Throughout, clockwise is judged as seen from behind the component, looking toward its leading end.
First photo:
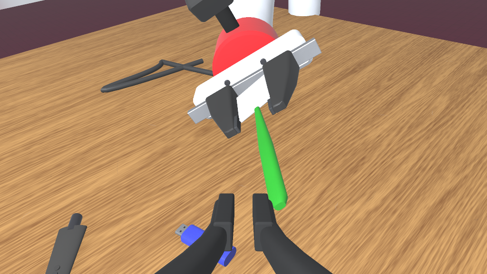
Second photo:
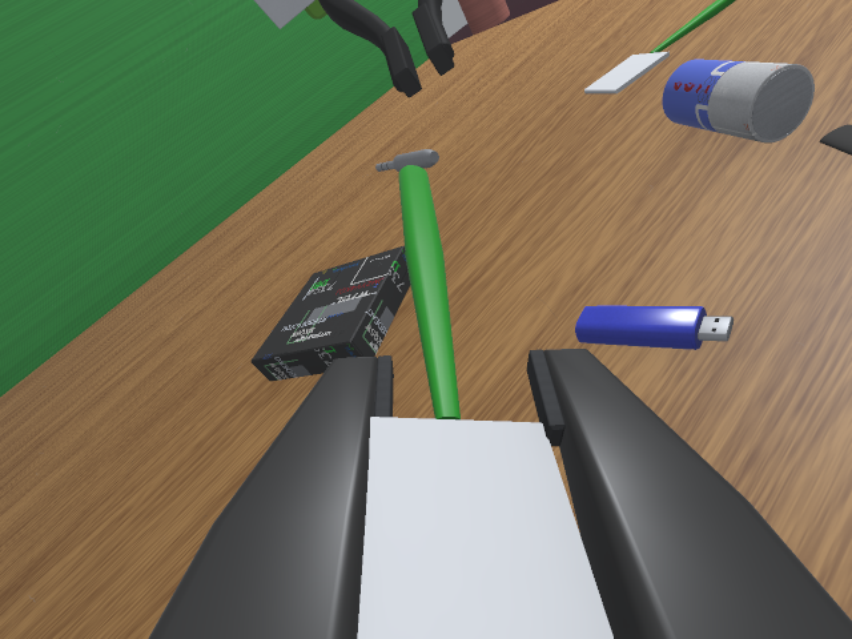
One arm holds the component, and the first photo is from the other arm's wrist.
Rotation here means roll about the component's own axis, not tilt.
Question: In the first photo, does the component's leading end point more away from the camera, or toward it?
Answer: toward
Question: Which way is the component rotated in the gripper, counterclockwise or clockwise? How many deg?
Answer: clockwise, 10 deg
